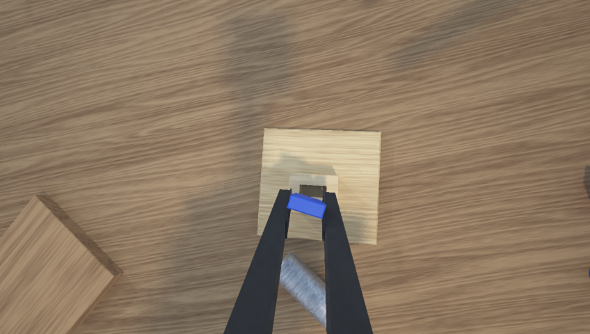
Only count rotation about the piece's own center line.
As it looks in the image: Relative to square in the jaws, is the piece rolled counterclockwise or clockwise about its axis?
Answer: clockwise

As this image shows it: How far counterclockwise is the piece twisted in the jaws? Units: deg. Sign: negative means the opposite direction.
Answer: -14

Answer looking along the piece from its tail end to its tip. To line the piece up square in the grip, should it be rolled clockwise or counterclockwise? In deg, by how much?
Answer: counterclockwise, 14 degrees
